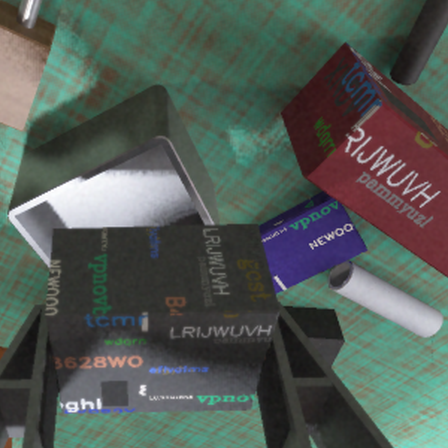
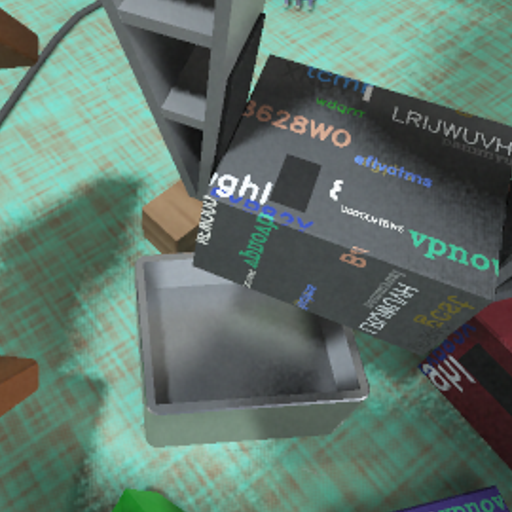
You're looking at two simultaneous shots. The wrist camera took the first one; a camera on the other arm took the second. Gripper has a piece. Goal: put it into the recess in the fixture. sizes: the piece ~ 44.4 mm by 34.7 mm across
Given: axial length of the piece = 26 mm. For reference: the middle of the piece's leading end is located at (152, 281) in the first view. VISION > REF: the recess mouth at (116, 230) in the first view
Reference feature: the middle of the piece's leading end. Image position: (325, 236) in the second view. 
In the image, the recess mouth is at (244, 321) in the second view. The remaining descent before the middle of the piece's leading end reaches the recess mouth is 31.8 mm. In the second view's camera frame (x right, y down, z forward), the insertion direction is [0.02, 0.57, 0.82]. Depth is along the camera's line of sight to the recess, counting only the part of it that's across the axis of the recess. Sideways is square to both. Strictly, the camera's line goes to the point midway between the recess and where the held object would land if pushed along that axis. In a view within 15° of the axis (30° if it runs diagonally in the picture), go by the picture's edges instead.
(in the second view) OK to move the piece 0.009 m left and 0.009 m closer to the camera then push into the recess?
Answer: No. Swing the piece's rear end 2 degrees left and 3 degrees farther from the camera, pivoting on its leading end. Roll it 28 degrees counterclockwise, as seen from its rear end. Then make that move, and slide it straight in.
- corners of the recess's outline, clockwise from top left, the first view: (13, 216), (161, 144), (216, 245), (81, 298)
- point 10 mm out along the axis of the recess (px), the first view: (115, 252)
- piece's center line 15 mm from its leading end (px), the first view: (156, 328)
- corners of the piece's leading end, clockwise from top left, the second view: (249, 141), (449, 208), (419, 353), (194, 265)
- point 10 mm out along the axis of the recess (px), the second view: (250, 303)
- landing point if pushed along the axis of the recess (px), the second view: (293, 305)
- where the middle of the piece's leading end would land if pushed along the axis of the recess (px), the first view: (150, 204)

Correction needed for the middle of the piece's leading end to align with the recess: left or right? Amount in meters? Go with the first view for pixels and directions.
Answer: 0.010 m left
